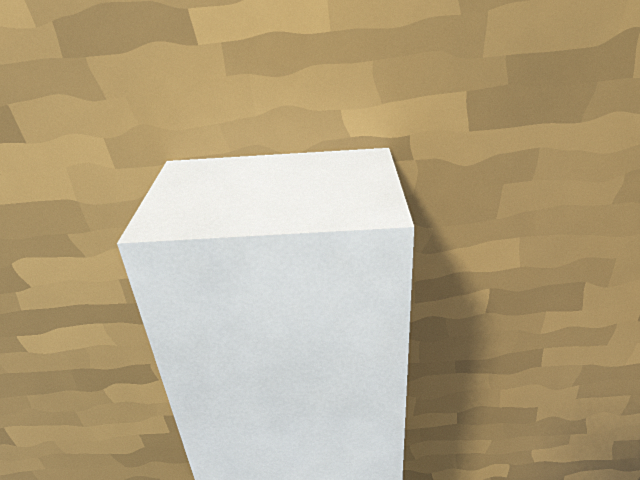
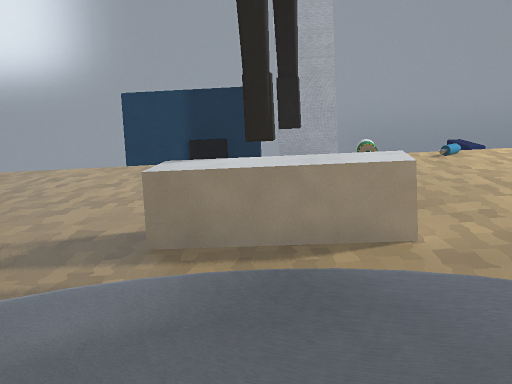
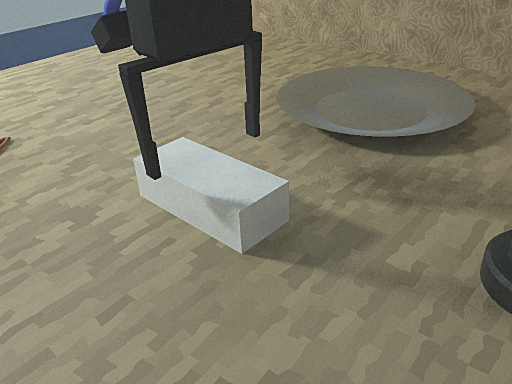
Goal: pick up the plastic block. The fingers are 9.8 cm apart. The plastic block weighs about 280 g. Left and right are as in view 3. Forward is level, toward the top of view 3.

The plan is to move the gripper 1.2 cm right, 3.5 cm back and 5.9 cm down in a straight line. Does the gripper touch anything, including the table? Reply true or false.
true
